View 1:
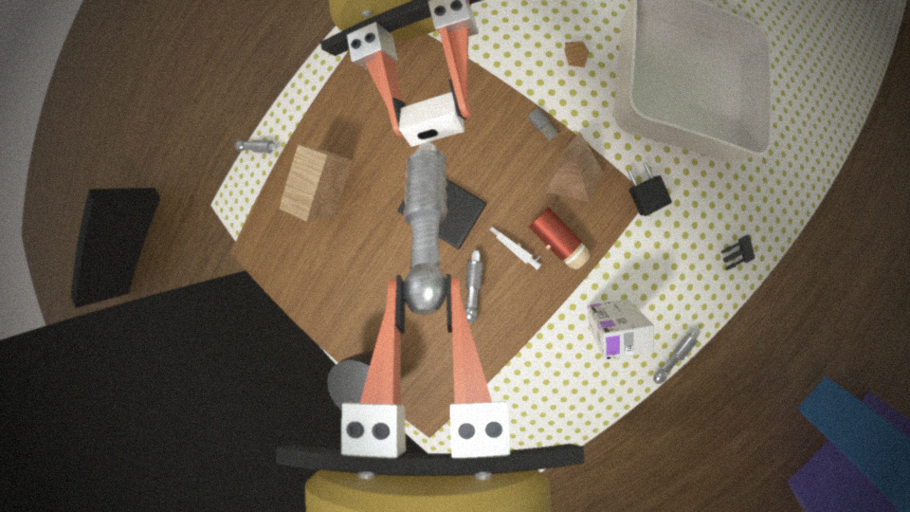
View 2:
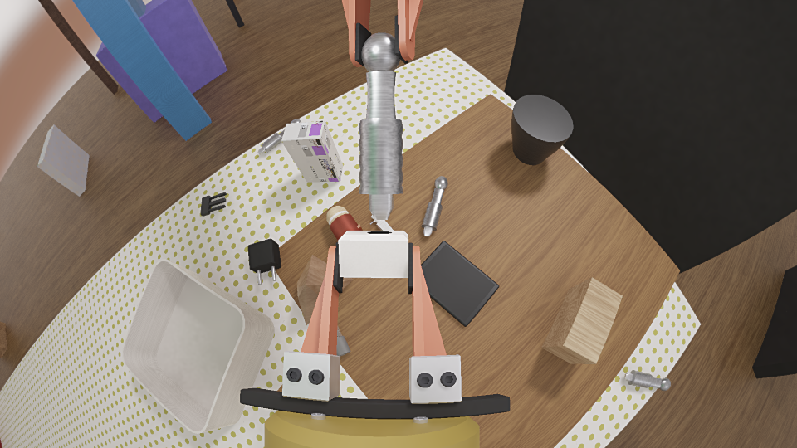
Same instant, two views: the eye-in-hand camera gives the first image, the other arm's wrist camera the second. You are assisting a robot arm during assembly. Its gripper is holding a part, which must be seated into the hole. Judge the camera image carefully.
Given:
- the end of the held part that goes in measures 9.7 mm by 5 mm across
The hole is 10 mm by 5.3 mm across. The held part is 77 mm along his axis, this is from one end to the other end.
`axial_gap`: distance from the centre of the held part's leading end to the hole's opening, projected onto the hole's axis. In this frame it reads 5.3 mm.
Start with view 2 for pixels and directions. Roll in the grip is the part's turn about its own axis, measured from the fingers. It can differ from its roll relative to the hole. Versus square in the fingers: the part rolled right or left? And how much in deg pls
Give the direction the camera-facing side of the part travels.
Right, 20 degrees

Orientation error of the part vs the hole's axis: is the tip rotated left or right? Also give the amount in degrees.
0 degrees

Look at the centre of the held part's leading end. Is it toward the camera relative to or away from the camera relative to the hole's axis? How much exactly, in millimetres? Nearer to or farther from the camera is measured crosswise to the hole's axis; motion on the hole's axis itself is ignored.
Away, 0.7 mm
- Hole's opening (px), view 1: [427, 134]
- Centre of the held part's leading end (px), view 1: [426, 144]
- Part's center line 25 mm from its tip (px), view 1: [425, 188]
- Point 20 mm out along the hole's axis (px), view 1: [426, 167]
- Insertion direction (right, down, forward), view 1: [-0.03, -0.91, 0.42]
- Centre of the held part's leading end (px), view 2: [381, 219]
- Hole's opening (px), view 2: [379, 232]
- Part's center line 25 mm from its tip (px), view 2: [380, 156]
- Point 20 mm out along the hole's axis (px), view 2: [379, 182]
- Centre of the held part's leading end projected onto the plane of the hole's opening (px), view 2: [381, 232]
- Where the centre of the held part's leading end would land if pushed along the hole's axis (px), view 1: [426, 135]
